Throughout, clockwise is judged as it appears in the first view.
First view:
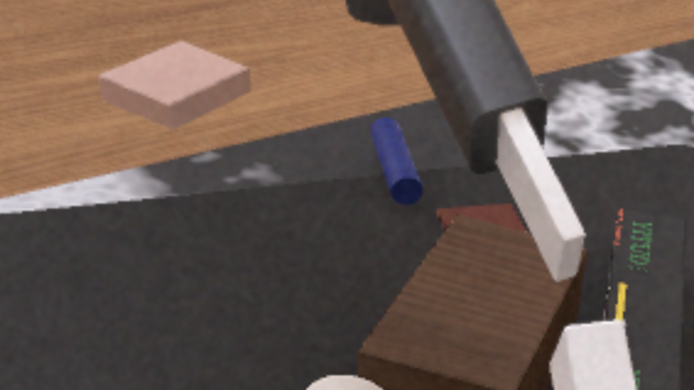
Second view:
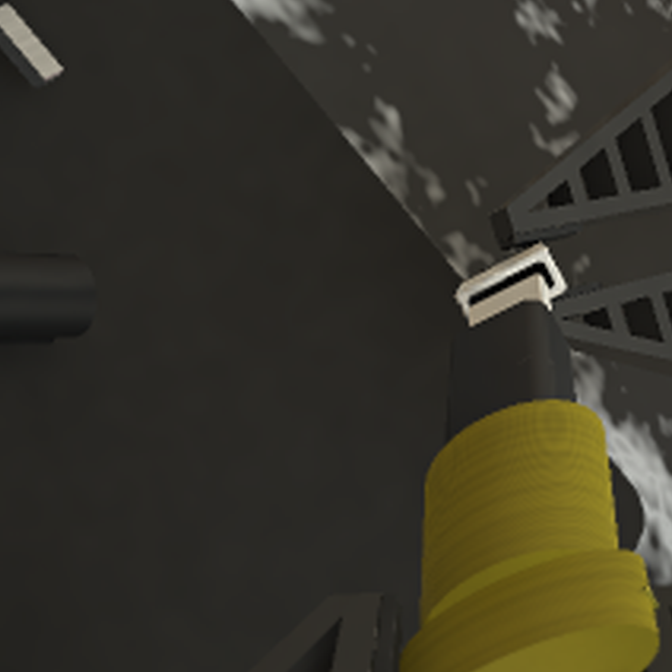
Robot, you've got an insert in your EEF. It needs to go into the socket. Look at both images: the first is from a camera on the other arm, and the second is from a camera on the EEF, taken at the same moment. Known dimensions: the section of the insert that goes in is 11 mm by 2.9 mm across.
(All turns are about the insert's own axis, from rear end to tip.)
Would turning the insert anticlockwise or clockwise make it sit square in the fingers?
anticlockwise
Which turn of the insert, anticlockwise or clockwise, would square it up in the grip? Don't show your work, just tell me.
anticlockwise
